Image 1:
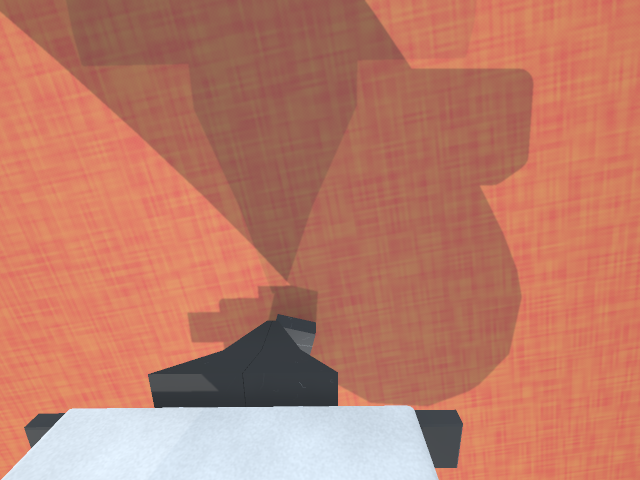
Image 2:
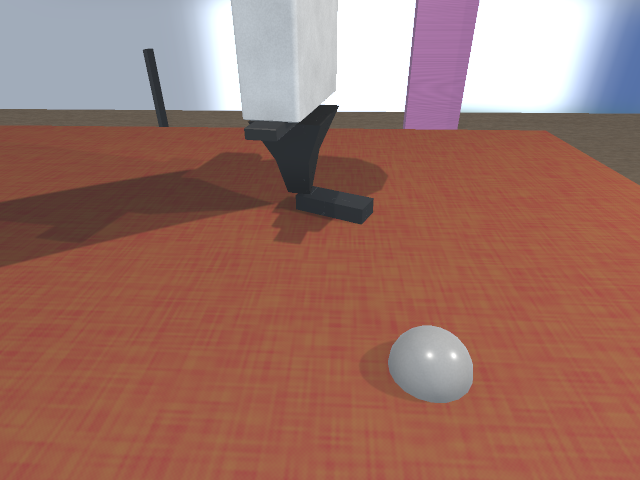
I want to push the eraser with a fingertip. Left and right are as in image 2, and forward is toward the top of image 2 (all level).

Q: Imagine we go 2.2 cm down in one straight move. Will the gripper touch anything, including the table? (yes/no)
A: yes
